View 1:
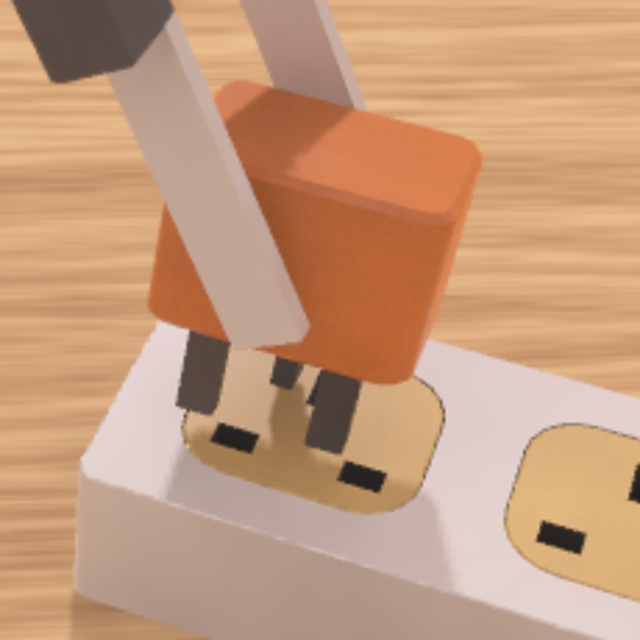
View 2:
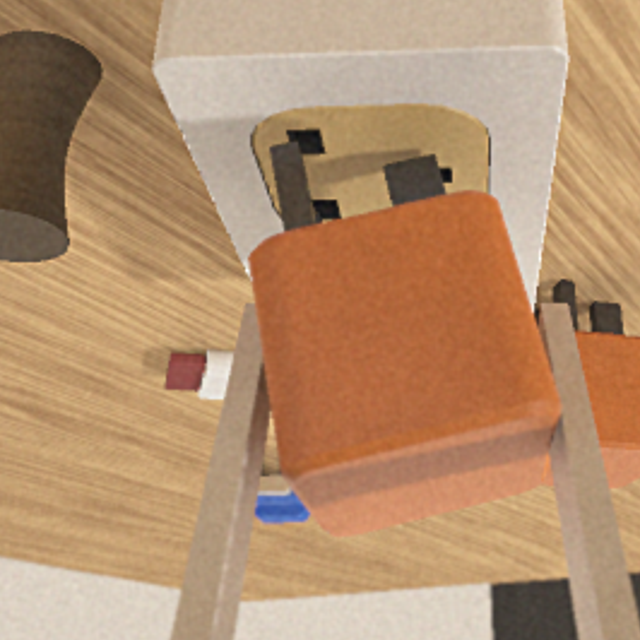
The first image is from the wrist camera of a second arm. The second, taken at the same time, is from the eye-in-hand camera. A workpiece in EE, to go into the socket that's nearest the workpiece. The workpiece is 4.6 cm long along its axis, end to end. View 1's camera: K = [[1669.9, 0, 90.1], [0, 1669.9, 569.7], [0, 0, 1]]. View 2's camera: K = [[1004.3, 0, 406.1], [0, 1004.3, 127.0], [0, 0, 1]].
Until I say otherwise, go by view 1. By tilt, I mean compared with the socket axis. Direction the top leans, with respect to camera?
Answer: Away from the camera.

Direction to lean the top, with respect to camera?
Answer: Toward the camera.

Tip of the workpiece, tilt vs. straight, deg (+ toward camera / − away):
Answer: 12°

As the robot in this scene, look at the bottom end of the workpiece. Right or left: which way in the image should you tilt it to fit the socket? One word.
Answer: right

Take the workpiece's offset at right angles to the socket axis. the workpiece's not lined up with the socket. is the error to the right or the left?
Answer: to the left

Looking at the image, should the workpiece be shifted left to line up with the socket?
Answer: No

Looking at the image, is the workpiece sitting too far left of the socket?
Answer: Yes
